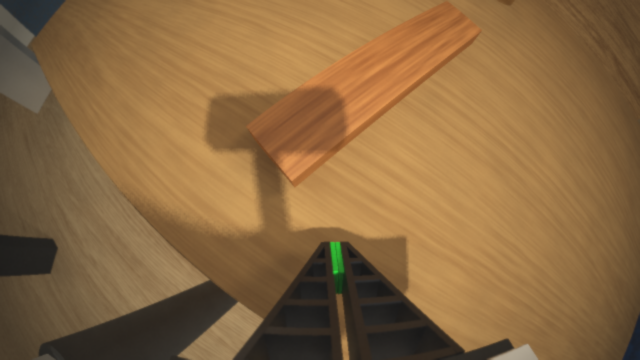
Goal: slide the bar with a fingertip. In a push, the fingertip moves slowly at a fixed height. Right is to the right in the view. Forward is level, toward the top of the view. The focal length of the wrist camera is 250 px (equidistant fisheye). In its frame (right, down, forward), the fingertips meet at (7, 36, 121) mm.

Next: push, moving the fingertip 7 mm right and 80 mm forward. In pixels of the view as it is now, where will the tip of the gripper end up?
(344, 105)

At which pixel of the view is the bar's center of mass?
(391, 66)

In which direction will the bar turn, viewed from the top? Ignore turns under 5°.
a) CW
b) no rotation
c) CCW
a

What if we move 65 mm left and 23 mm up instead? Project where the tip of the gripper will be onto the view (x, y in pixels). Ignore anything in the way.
(189, 251)

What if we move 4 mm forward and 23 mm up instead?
(339, 248)

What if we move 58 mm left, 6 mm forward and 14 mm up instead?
(211, 239)

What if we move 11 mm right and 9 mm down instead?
(353, 251)
